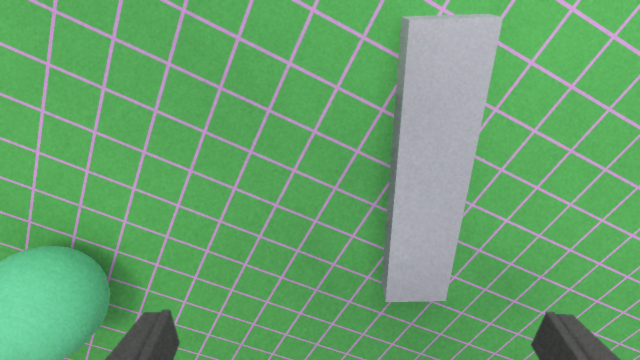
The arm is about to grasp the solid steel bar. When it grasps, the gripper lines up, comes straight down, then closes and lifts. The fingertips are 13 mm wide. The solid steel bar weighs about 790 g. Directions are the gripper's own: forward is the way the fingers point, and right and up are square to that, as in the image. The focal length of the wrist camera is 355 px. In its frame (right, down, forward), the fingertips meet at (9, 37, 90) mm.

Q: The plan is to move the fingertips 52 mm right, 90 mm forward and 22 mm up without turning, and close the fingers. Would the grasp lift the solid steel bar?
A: No.

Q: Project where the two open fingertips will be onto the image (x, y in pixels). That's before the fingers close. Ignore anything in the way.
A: (354, 121) and (560, 123)

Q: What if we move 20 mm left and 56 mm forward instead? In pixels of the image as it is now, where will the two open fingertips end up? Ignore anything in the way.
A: (174, 204) and (409, 206)

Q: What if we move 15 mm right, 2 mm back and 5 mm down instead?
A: (237, 345) and (595, 346)
